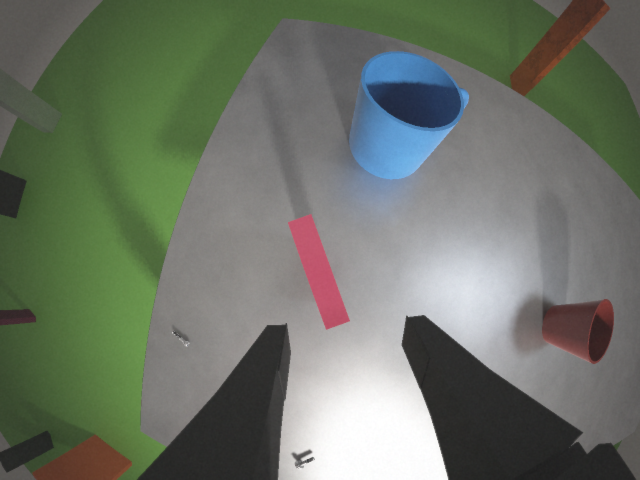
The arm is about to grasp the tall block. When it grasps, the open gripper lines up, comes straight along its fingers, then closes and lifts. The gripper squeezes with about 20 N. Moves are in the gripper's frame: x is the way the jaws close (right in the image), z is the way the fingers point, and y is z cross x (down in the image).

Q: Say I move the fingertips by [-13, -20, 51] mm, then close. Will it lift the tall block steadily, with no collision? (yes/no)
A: yes

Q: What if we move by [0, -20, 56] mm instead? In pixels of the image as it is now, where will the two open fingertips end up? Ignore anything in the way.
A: [295, 250] and [378, 246]

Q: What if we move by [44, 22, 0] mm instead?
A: [386, 367] and [473, 351]
